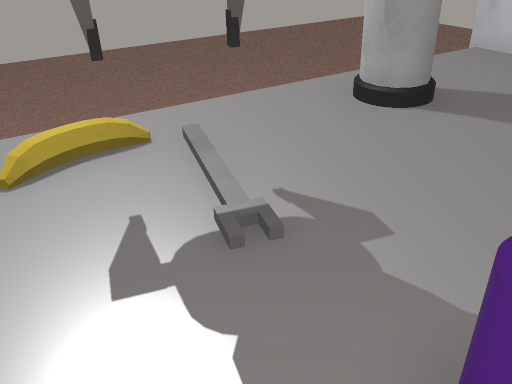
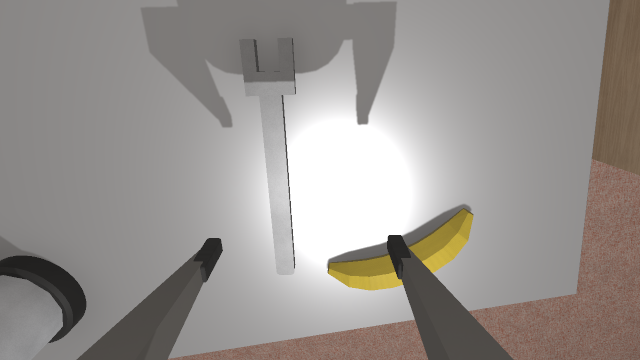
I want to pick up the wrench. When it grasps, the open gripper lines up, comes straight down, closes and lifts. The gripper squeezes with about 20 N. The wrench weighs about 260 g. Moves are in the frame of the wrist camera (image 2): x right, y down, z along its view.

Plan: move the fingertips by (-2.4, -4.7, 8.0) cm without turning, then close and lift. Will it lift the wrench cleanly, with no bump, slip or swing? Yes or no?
Yes

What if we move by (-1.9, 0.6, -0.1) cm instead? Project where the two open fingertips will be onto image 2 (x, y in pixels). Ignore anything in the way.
(184, 257) and (349, 254)

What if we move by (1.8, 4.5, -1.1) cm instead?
(251, 342) and (429, 339)

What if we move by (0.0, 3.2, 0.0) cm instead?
(222, 305) and (386, 303)

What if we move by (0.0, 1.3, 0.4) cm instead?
(224, 267) and (385, 264)
